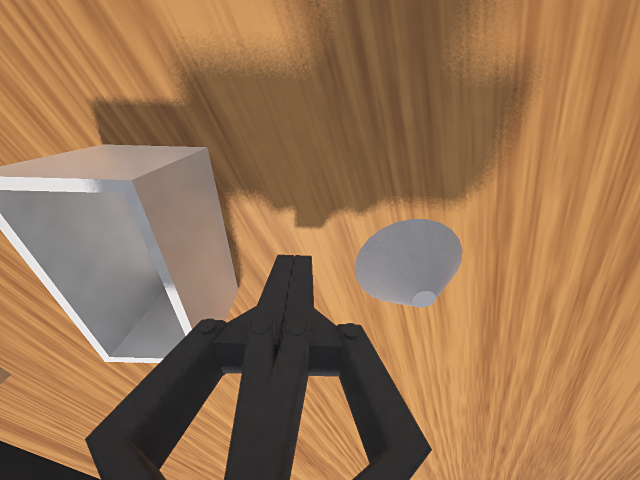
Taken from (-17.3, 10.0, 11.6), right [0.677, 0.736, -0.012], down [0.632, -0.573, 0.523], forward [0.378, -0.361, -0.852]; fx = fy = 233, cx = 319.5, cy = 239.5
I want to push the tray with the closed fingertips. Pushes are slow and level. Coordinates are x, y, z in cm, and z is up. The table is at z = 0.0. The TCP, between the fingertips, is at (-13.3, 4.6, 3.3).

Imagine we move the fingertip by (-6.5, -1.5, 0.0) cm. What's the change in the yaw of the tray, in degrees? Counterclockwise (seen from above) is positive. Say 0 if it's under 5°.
23

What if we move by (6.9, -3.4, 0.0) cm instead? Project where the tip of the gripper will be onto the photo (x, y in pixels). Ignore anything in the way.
(337, 364)
